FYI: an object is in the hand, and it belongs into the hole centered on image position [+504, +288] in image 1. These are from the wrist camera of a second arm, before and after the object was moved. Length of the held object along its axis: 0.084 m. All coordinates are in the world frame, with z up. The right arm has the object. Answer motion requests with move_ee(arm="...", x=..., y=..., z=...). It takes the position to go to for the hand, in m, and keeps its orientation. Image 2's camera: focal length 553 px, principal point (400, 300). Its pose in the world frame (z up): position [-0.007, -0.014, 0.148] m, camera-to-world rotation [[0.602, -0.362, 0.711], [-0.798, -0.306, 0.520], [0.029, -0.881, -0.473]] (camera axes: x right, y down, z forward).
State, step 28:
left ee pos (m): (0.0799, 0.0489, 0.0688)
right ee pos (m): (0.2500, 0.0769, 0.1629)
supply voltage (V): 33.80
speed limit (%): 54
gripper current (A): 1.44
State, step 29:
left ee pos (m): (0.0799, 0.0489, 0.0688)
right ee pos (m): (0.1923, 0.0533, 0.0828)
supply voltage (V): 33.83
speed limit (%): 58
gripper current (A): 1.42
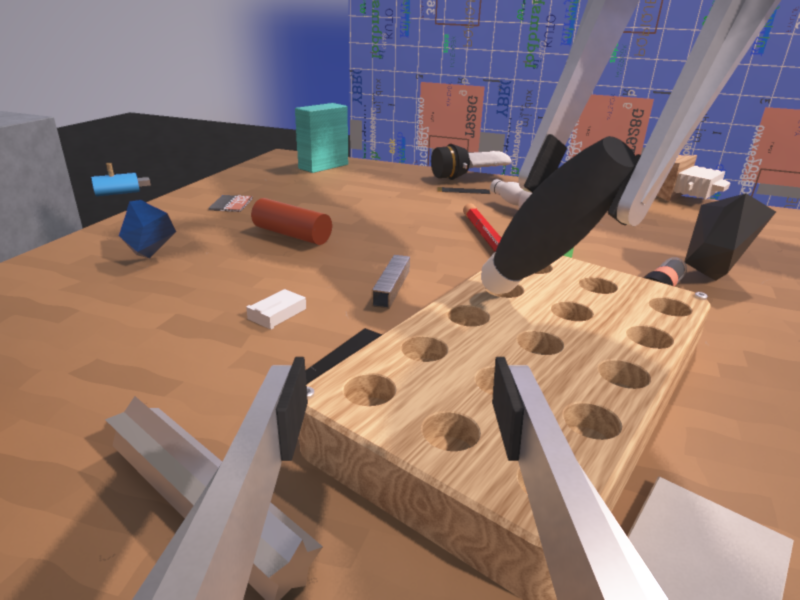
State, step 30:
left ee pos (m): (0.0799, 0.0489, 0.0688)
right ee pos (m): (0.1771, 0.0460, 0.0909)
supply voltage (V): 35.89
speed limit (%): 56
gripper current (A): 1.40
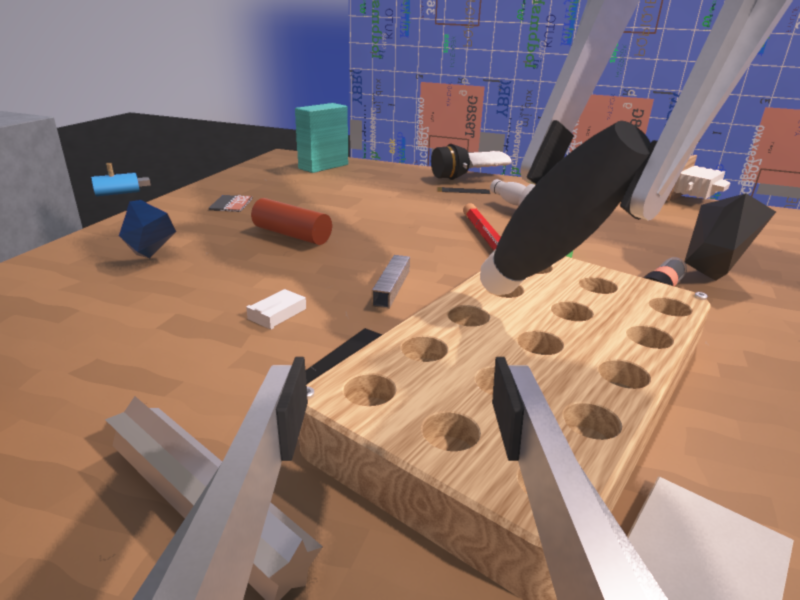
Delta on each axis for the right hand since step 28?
(-0.0729, -0.0309, -0.0720)
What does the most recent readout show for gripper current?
1.40 A
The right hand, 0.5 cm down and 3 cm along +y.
move_ee(arm="right", x=0.1771, y=0.0760, z=0.0859)
